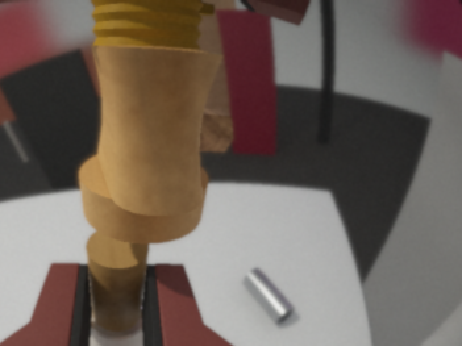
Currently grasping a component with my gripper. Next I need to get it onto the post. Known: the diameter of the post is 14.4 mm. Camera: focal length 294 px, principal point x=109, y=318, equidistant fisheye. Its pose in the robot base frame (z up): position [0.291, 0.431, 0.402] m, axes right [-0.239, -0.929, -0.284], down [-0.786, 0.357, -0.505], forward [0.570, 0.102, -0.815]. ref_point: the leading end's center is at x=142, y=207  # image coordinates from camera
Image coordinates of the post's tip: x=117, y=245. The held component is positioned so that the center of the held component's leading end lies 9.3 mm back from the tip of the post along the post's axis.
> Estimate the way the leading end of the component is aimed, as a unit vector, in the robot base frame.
[0.01, 0.26, -0.97]

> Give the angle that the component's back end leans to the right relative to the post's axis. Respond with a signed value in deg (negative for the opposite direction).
-1

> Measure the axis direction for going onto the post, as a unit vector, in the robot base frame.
[0.05, 0.27, -0.96]

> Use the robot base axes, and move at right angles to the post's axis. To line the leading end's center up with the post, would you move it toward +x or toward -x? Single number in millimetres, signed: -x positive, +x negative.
0.5

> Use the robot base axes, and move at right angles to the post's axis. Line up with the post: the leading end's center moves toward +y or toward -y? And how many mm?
+y, 5.3 mm

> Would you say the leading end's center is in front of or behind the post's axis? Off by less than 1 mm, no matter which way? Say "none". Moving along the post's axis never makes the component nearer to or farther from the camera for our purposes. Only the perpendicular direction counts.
behind

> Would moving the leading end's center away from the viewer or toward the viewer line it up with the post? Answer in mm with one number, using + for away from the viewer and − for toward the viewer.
-2.2
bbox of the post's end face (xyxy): [85, 225, 149, 268]
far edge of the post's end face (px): x=119, y=225
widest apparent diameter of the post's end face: 64 px
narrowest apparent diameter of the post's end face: 43 px
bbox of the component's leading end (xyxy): [83, 180, 201, 245]
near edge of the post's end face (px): x=115, y=268
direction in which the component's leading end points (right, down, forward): [0.04, 0.57, 0.82]
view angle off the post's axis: 47°
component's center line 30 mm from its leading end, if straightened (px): x=152, y=61
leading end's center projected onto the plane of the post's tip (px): x=139, y=239
